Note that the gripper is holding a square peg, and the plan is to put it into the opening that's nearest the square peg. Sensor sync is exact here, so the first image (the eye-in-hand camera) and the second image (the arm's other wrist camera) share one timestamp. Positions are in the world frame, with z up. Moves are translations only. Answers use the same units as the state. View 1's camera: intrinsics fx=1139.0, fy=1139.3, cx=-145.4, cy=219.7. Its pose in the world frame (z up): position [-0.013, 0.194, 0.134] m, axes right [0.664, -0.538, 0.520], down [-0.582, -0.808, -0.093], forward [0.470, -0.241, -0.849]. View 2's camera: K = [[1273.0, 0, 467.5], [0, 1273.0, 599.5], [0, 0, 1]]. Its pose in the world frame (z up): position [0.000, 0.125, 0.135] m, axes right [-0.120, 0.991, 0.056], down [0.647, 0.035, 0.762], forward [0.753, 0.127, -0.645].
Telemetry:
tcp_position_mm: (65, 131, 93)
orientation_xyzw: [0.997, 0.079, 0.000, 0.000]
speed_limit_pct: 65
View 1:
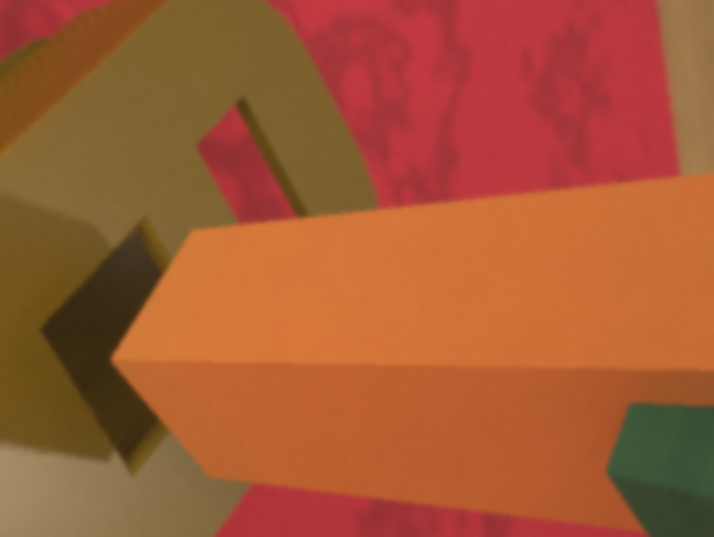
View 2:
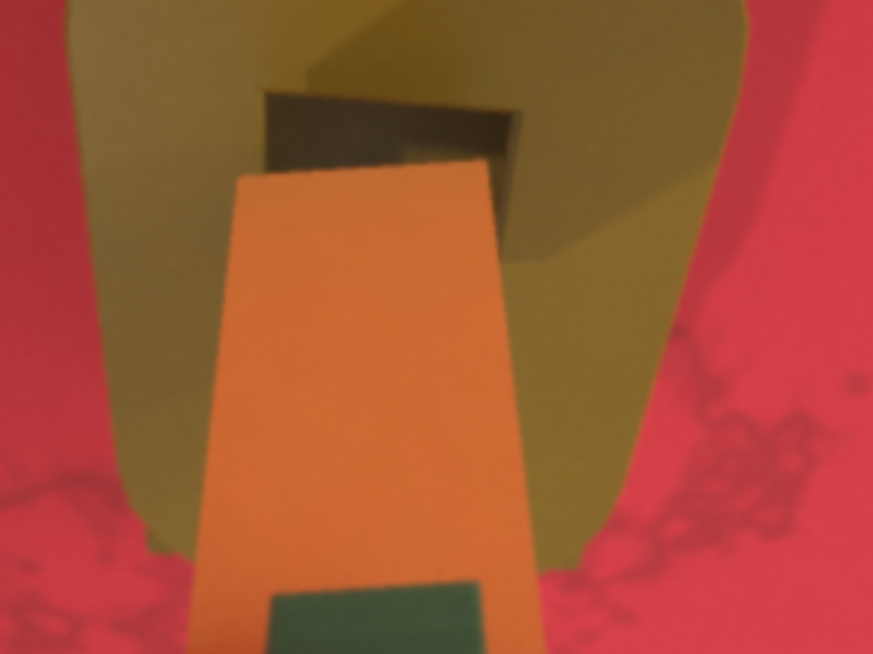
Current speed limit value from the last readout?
65%

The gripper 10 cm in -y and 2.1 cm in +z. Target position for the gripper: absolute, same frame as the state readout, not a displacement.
(65, 31, 114)
